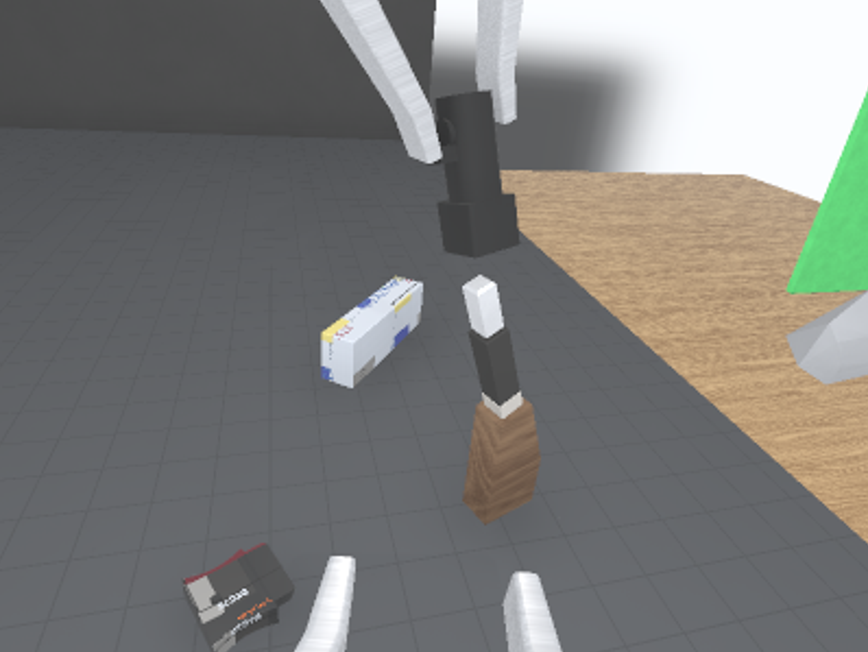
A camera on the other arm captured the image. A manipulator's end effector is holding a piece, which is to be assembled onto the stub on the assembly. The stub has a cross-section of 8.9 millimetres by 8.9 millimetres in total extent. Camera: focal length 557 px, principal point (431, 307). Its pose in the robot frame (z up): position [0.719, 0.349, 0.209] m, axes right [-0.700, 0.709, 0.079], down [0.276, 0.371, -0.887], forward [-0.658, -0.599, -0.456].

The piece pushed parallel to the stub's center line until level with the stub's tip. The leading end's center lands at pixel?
(487, 278)
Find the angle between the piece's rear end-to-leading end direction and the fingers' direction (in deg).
20.8°
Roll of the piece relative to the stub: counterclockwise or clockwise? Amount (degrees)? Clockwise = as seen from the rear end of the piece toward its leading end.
0.0°
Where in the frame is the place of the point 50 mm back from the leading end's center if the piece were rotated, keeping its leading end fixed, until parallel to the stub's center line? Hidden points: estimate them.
(454, 109)
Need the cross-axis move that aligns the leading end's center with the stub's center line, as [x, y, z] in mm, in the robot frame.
[3.3, -1.2, -1.3]
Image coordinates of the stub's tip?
(478, 282)
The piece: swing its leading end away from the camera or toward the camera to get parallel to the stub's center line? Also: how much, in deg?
away, 20.4°
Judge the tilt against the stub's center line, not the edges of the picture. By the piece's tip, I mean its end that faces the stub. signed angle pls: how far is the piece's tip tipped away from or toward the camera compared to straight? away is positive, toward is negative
-20.4°
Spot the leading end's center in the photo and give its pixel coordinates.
(481, 248)
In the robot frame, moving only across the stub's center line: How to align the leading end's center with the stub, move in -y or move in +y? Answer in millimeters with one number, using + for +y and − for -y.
-1
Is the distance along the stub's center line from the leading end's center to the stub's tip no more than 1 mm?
no
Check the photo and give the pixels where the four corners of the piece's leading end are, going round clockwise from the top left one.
(442, 251), (486, 239), (521, 244), (475, 258)
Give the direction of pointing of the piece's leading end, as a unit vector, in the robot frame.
[-0.05, 0.26, -0.96]
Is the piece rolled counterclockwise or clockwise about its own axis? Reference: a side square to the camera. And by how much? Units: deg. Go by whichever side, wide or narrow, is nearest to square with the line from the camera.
counterclockwise, 35.6°
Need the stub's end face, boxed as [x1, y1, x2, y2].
[465, 274, 491, 291]
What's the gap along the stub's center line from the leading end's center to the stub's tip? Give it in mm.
14 mm
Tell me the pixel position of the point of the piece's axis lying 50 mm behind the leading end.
(463, 97)
